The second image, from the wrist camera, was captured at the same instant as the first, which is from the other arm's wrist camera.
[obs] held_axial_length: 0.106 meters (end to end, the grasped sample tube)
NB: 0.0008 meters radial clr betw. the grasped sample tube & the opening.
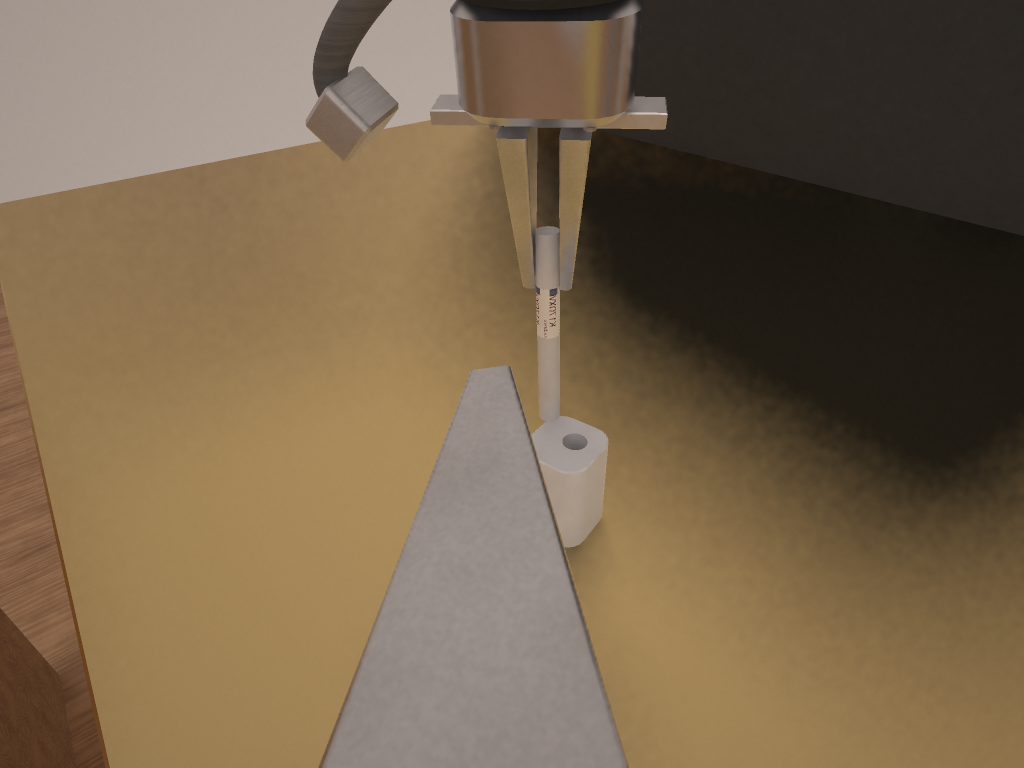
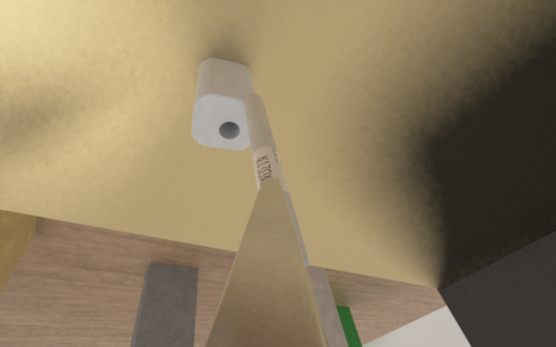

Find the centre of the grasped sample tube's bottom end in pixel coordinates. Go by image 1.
(549, 416)

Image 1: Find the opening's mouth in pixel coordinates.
(574, 441)

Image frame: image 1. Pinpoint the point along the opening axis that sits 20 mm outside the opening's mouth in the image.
(576, 411)

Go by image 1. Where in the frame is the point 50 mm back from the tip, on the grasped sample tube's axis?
(548, 337)

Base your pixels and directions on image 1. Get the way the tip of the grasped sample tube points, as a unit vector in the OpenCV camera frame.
[0.04, 0.82, 0.57]

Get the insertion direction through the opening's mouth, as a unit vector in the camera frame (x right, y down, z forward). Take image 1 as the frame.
[0.03, 0.81, 0.59]

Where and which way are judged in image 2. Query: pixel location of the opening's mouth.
(229, 130)

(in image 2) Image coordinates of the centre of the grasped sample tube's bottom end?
(253, 102)

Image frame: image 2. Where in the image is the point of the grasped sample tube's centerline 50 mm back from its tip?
(264, 153)

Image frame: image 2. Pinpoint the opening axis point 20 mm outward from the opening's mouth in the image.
(230, 150)

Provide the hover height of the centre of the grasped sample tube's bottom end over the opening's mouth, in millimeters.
0.3 mm

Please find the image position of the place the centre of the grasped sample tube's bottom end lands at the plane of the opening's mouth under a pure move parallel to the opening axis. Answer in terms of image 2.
(253, 102)

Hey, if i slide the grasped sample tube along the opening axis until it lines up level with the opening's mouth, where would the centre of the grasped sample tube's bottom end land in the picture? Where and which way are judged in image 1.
(549, 416)

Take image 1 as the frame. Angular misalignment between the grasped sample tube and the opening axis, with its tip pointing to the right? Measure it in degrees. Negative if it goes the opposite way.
1

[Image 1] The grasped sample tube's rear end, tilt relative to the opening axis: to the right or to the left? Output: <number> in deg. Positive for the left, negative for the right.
1

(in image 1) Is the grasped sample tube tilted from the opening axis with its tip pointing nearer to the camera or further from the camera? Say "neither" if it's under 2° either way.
neither

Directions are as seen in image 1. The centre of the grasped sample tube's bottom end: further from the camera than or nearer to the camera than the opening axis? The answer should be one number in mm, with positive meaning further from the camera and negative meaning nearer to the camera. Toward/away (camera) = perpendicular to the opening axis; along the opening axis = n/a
20.2

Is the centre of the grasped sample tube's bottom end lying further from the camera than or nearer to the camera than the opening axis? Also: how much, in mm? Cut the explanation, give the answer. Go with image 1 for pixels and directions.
further, 20.2 mm

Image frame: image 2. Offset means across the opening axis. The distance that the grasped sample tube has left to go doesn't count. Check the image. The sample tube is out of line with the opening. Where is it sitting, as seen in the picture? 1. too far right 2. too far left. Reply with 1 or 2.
1

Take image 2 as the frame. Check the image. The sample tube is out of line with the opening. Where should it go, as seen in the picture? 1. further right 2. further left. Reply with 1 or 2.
2
